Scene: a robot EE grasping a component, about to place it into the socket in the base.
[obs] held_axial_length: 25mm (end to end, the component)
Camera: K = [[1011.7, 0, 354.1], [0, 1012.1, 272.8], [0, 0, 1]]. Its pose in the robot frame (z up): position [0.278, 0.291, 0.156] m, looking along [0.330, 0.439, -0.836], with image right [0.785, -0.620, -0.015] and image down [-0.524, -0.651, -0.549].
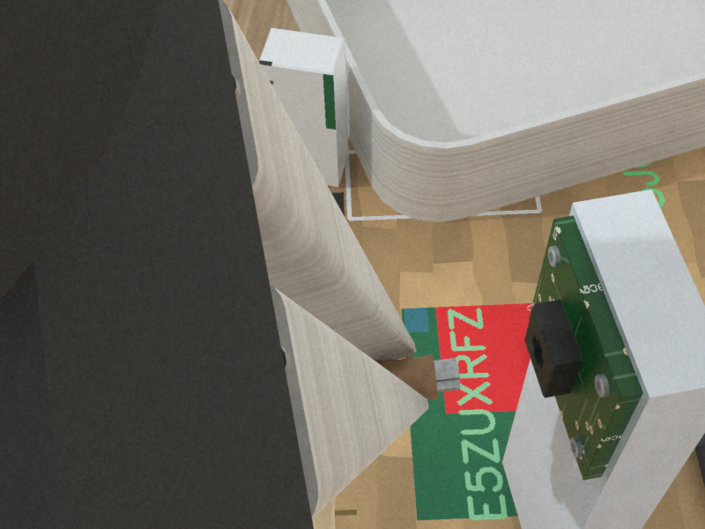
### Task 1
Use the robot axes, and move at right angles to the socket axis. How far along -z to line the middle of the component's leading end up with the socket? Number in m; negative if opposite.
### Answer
-0.004
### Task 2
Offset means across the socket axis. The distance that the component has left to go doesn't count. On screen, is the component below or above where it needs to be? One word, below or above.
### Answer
below
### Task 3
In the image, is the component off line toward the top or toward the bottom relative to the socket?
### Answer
Toward the bottom
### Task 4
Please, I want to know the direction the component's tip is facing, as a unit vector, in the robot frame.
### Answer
[0.84, -0.54, 0.05]
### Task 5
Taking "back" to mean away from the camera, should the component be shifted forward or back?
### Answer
forward
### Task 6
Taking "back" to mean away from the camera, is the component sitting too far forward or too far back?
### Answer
too far back
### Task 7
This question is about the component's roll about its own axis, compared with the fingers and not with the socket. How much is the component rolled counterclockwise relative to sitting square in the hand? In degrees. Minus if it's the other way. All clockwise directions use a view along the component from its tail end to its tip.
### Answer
0
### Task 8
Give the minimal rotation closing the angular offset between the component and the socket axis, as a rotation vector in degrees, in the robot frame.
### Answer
[1, 3, 5]
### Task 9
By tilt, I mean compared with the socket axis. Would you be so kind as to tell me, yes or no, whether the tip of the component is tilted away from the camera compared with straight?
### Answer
No
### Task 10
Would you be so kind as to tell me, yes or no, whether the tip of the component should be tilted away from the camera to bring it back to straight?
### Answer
Yes
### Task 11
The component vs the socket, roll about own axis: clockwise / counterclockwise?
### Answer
clockwise
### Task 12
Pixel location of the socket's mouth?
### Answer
(537, 351)
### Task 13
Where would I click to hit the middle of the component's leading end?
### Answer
(458, 373)
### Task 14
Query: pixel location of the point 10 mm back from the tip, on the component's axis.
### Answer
(410, 379)
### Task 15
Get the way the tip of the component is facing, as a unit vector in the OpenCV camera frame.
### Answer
[0.99, -0.12, 0.00]
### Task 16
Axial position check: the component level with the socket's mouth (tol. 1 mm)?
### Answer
no
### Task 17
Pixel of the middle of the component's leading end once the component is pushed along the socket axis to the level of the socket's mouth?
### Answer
(534, 359)
